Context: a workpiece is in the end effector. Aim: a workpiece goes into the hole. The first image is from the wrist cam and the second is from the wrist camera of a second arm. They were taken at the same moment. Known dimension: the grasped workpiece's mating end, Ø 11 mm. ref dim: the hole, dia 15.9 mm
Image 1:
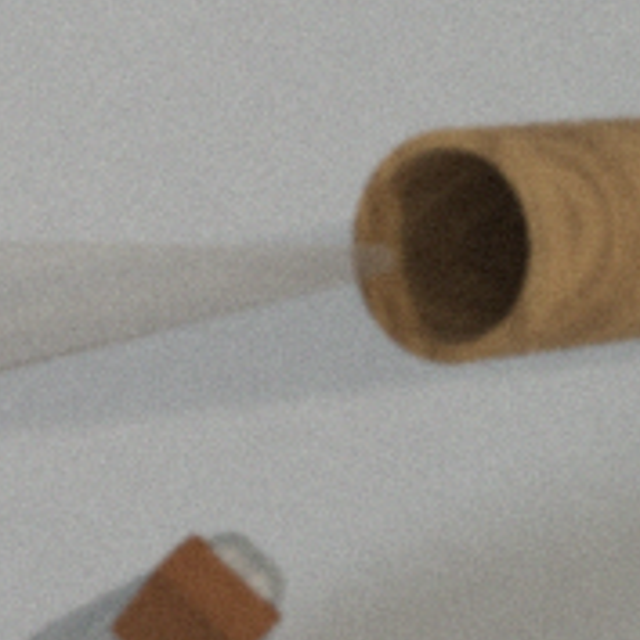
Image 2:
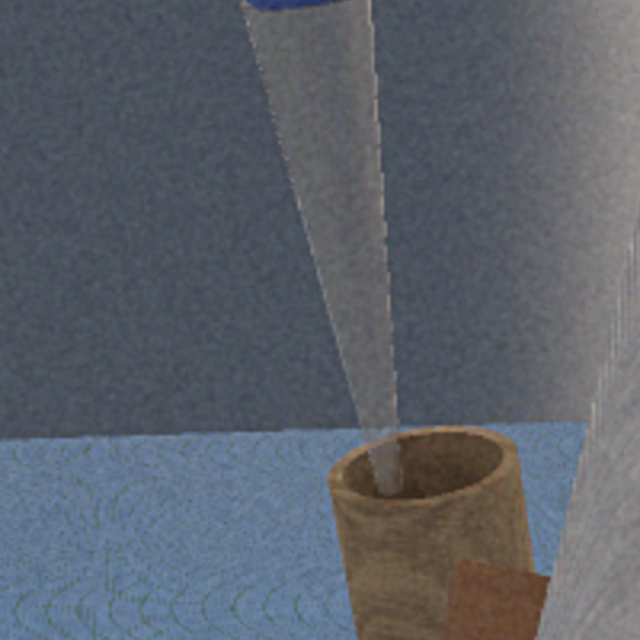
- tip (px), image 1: (384, 260)
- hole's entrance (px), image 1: (444, 247)
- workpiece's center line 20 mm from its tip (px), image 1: (198, 282)
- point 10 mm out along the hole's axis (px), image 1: (354, 256)
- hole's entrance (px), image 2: (423, 464)
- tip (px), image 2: (390, 488)
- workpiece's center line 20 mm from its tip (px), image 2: (356, 292)
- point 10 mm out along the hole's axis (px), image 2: (407, 370)
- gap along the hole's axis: 0.0 cm
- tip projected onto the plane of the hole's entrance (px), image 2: (390, 490)
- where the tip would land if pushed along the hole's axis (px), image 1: (386, 260)
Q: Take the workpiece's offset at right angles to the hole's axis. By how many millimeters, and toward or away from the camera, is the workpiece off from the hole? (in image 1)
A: 6 mm away from the camera.
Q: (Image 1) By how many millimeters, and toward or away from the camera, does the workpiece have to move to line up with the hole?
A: 6 mm toward the camera.
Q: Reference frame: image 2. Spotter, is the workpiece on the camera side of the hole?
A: Yes
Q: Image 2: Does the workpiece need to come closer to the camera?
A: No.
